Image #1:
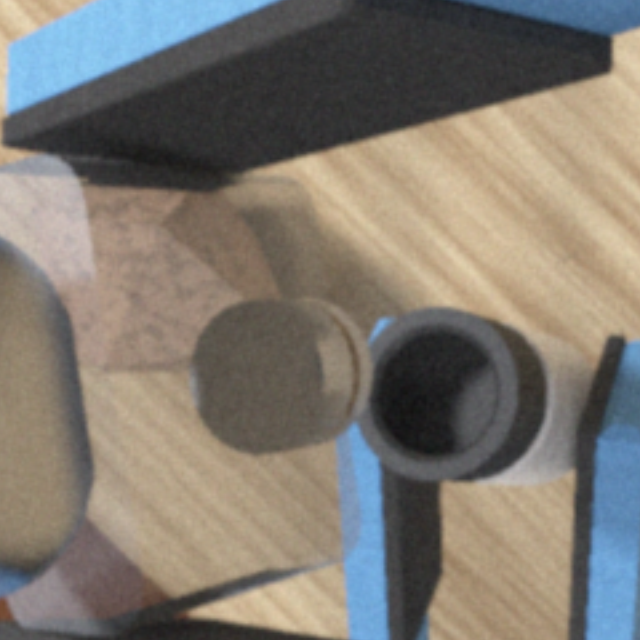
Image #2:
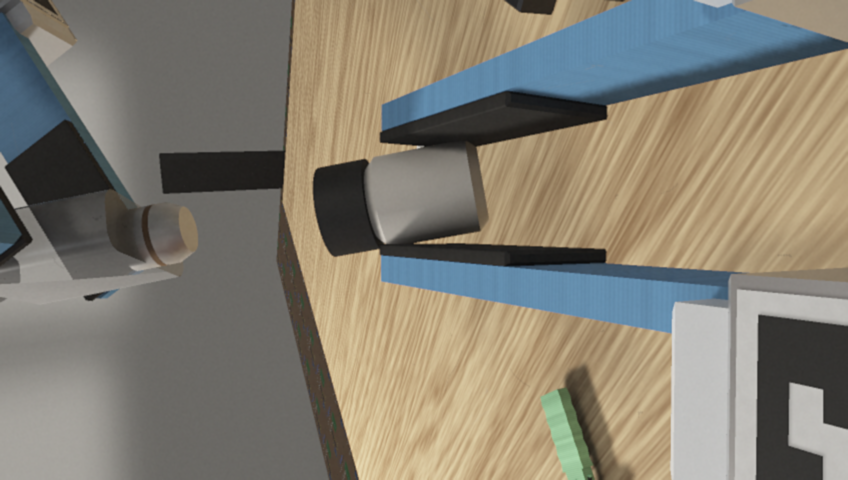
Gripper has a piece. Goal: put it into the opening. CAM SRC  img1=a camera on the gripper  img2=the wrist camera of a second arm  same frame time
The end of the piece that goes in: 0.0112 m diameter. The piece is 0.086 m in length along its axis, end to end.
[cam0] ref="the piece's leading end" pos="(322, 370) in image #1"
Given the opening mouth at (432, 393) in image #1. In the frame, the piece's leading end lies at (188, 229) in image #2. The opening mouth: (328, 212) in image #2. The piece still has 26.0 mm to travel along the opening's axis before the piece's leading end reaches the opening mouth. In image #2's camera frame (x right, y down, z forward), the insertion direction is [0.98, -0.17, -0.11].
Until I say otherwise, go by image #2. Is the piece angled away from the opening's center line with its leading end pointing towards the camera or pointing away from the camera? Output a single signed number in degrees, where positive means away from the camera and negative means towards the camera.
8
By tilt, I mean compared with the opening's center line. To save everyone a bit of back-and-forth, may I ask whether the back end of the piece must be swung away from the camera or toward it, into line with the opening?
Away
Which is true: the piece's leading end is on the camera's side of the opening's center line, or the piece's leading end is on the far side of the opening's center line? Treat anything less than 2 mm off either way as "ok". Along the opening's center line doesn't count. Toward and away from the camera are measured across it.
ok
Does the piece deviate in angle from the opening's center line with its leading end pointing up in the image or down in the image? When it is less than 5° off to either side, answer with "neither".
neither
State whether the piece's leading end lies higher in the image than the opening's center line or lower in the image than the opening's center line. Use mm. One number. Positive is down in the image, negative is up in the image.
-1.6
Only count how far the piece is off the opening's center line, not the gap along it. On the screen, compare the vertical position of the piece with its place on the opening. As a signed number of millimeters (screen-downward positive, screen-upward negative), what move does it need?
+1.6 mm
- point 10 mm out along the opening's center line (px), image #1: (388, 385)
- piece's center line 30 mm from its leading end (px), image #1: (91, 397)
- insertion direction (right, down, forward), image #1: [0.56, 0.01, 0.83]
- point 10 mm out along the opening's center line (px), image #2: (273, 222)
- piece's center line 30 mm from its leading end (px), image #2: (23, 262)
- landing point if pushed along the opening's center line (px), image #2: (326, 203)
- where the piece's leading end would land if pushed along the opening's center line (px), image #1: (449, 392)
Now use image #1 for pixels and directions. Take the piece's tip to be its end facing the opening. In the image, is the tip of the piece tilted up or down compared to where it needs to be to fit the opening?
up
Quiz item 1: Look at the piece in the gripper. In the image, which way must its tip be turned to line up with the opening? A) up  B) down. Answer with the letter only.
B
